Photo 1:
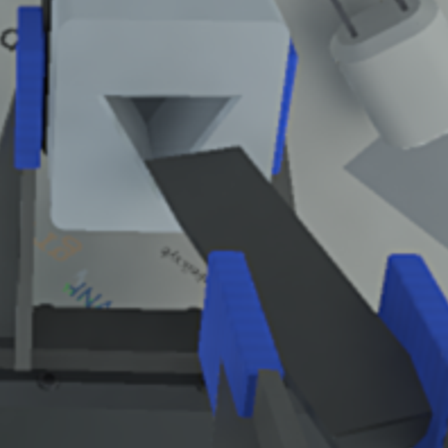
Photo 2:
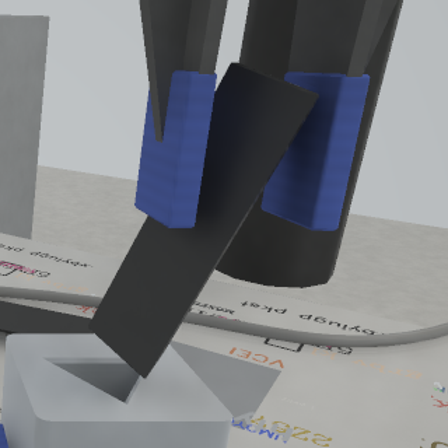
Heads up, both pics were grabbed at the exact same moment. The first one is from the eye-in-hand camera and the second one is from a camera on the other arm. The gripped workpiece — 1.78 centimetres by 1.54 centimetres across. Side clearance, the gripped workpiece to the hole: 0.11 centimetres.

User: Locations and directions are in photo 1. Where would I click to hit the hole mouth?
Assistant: (165, 131)
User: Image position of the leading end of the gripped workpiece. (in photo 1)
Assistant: (185, 175)
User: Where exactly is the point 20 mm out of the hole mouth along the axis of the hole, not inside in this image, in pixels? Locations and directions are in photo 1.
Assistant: (180, 195)
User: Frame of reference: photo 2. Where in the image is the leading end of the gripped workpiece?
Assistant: (131, 353)
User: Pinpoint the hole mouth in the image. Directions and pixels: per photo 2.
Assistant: (106, 372)
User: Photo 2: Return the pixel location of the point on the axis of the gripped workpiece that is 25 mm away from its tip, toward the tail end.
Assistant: (193, 247)
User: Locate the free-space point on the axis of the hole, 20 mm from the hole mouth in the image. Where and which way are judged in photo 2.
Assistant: (116, 284)
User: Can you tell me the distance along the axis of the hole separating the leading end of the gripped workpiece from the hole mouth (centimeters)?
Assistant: 0.7
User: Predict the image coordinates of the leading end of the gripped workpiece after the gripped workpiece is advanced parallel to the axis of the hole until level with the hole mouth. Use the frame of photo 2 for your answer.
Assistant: (127, 382)
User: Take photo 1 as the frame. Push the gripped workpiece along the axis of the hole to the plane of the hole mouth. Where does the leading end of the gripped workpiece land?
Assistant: (180, 155)
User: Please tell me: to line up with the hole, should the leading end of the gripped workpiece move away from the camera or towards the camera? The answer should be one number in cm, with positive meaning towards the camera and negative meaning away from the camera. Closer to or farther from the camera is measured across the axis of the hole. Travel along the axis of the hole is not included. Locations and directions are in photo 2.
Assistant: -0.3
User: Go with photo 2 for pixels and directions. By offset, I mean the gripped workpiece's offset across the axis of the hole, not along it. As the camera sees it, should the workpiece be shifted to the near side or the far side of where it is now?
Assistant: the far side
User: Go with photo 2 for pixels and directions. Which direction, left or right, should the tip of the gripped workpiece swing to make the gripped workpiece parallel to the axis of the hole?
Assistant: right
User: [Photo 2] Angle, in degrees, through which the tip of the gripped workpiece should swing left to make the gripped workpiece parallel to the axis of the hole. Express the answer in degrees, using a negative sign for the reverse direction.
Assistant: -20
